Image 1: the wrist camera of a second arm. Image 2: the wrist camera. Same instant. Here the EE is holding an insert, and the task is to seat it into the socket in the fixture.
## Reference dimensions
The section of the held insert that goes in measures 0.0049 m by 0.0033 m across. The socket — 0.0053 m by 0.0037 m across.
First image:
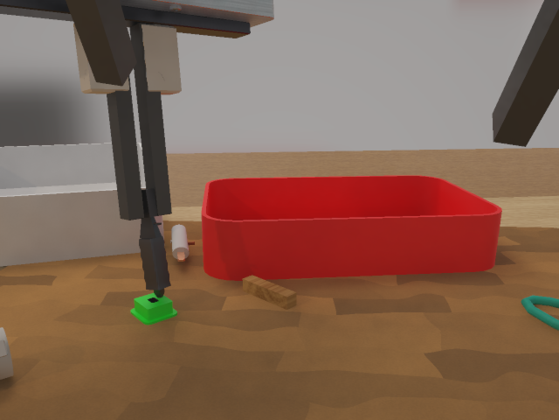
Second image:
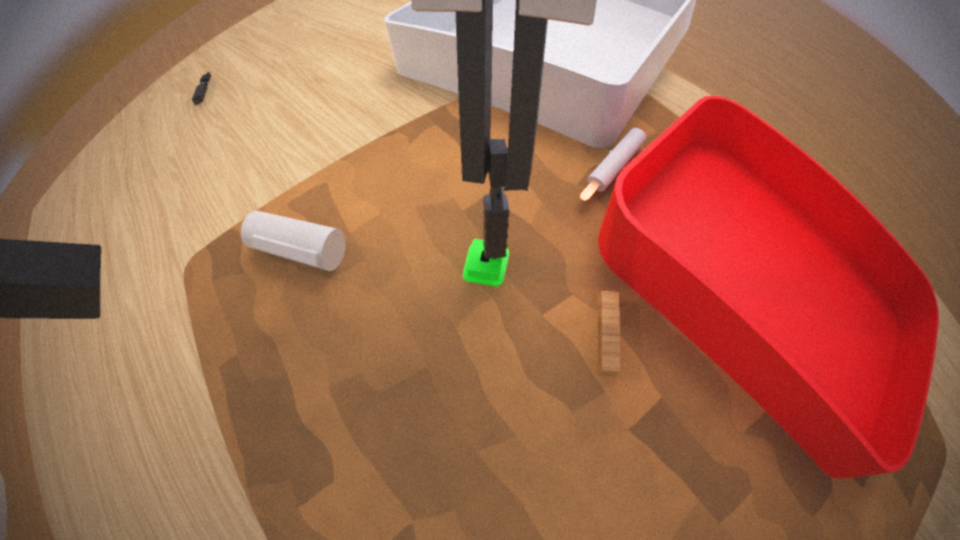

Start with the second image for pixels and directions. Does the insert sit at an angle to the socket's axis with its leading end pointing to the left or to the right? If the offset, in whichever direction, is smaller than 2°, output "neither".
left

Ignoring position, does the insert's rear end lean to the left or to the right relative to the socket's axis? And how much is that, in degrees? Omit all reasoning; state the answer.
right, 4°

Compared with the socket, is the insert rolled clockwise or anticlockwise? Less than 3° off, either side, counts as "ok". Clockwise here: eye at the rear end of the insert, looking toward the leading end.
anticlockwise

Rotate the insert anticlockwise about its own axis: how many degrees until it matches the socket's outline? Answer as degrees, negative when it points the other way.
-17

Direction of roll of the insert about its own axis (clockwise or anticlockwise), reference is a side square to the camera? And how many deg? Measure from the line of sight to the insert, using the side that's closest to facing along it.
anticlockwise, 7°

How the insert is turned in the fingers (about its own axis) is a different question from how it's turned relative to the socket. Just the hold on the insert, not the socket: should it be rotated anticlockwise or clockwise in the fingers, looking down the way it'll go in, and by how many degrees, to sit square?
Clockwise, 17°

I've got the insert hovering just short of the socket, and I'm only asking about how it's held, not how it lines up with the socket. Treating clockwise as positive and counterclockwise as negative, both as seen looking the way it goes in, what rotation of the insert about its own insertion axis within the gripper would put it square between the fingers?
17°

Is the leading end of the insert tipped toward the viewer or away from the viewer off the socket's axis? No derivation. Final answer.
toward

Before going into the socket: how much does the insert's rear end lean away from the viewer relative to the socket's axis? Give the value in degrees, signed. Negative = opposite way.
12

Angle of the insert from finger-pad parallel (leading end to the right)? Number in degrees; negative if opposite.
1

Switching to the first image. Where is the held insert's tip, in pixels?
(160, 297)

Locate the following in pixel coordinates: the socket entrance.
(153, 300)

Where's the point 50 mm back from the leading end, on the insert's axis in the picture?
(144, 195)

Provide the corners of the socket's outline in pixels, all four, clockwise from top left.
(147, 299), (153, 297), (159, 300), (152, 303)

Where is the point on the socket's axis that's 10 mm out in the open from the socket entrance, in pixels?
(151, 281)

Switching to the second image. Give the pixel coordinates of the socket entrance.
(485, 256)

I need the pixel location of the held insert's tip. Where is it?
(494, 257)

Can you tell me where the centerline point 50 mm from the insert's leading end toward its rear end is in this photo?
(497, 153)

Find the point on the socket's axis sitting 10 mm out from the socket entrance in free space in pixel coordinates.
(484, 243)

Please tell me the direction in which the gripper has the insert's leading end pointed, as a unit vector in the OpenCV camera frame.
[0.00, 0.64, 0.77]

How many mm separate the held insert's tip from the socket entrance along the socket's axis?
0 mm

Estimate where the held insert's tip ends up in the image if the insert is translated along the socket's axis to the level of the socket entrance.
(494, 257)

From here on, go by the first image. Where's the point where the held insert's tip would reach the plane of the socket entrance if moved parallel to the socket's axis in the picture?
(160, 298)
